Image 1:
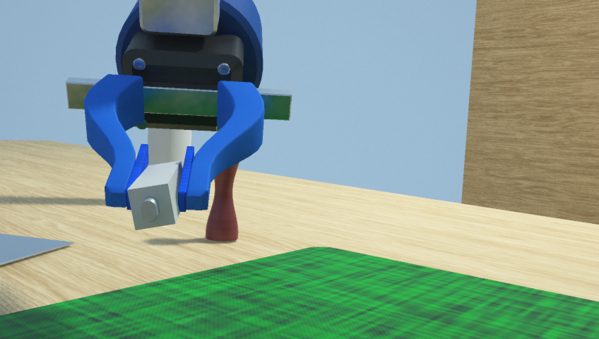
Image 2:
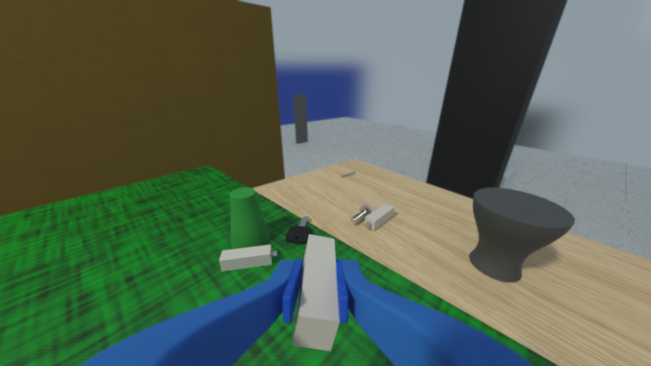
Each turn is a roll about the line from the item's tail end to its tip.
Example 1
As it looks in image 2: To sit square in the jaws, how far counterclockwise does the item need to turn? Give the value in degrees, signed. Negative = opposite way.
12
